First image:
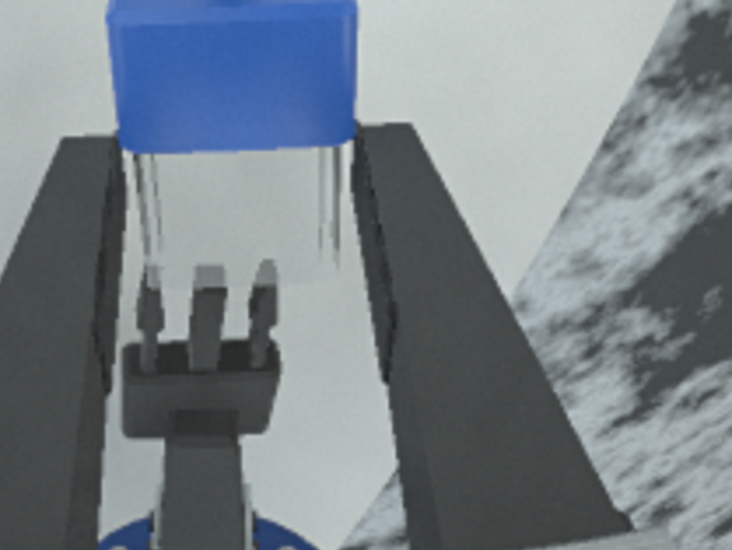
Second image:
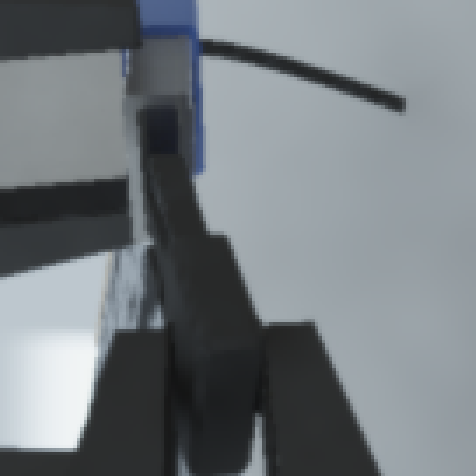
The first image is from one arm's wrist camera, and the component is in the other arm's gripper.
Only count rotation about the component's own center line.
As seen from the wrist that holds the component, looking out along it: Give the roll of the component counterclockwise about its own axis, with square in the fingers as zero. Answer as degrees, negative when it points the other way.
-6
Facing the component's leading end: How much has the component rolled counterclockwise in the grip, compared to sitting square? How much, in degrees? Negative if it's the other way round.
6
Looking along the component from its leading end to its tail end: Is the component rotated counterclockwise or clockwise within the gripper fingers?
counterclockwise
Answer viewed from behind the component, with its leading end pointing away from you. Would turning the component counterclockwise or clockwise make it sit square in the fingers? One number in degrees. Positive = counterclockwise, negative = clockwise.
6
